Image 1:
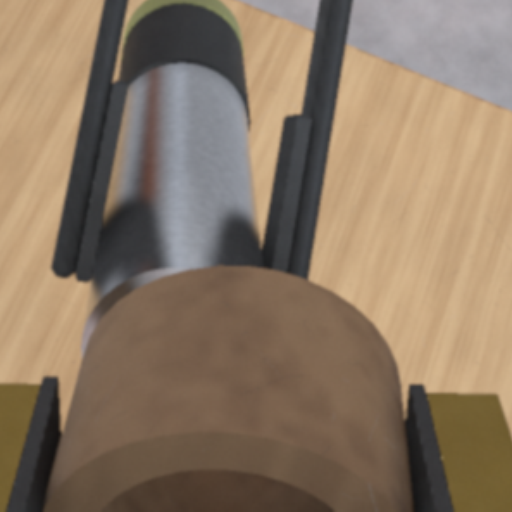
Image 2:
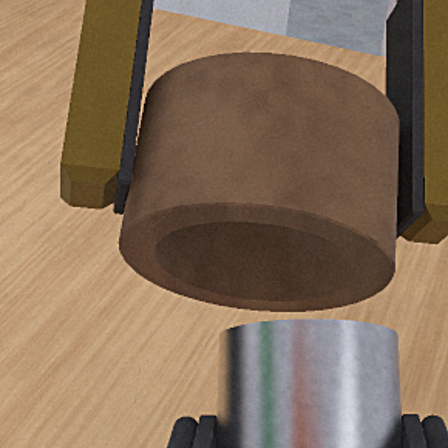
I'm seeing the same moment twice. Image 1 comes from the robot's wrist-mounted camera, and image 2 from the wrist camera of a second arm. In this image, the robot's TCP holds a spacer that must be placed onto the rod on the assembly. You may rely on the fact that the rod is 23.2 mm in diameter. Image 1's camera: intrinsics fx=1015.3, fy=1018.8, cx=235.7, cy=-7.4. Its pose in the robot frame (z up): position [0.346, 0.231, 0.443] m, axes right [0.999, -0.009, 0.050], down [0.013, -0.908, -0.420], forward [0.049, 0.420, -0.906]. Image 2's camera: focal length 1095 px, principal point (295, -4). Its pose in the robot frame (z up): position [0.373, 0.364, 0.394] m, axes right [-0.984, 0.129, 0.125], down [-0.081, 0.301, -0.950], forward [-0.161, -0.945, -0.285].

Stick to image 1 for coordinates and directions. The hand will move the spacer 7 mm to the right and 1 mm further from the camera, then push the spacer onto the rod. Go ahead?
Not yet. That move goes the wrong way. Swing the spacer's rear end 6° to the right and 6° nearer to the camera, pivoting on its leading end. Shift the spacer 7 mm to the left and 1 mm further from the camera. Then push it straight on.
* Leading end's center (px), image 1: (239, 388)
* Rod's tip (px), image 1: (176, 348)
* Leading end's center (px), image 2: (256, 264)
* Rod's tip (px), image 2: (308, 336)
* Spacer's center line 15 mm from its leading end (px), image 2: (267, 160)
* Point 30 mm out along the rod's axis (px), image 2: (306, 119)
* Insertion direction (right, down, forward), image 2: [0.00, 0.89, -0.46]
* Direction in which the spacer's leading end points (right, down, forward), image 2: [-0.08, 0.81, -0.58]
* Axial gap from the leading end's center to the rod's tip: 9 mm
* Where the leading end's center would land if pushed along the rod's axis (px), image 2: (255, 332)
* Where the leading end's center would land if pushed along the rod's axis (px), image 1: (236, 337)
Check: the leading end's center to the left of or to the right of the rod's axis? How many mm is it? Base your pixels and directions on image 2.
7 mm left
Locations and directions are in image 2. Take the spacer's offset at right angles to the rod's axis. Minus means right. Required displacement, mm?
-7 mm
